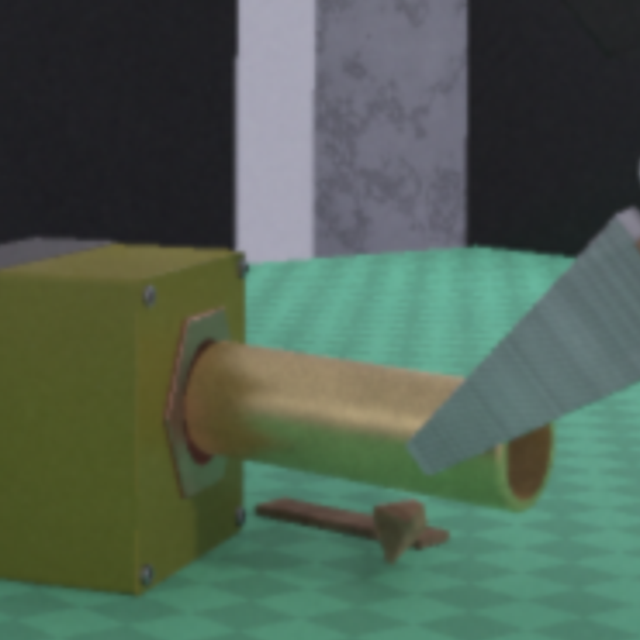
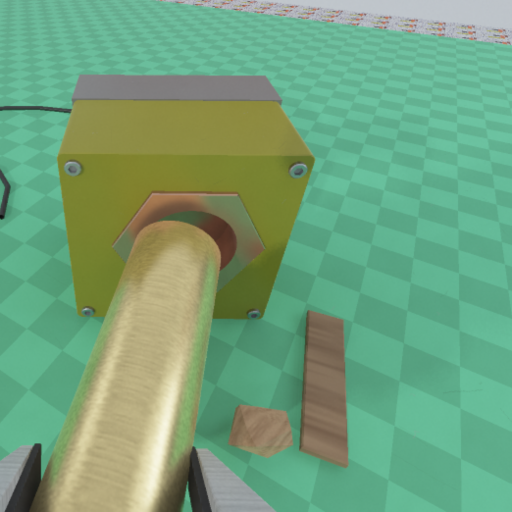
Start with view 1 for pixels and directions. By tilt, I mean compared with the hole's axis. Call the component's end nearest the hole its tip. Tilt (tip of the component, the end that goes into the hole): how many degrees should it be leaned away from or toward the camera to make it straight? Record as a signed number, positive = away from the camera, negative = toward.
-14°

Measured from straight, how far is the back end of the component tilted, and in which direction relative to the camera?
14°, toward the camera

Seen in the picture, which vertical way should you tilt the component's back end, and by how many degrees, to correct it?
Up, 4°

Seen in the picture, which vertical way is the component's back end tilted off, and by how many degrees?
Down, 4°

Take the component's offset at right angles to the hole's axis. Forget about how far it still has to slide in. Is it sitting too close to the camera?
Yes

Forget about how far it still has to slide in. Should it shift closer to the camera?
No

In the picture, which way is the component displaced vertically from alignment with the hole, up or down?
Up

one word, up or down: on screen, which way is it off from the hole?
up
